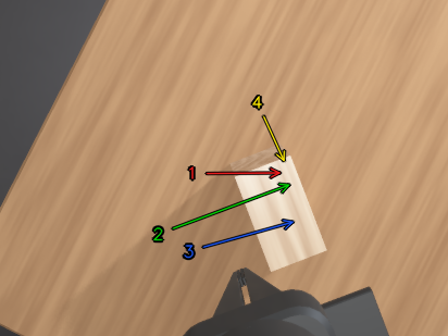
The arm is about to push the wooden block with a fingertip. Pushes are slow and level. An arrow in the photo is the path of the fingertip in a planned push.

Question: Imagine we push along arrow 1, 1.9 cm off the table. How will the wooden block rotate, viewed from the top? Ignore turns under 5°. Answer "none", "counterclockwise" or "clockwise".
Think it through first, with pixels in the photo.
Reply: The push goes from (206, 173) to (279, 172).
In the photo, it goes mostly right.
The center of mass is at (275, 204).
The push's line passes above the center of mass.
Pushing right, above the center of mass, turns it clockwise.
Answer: clockwise
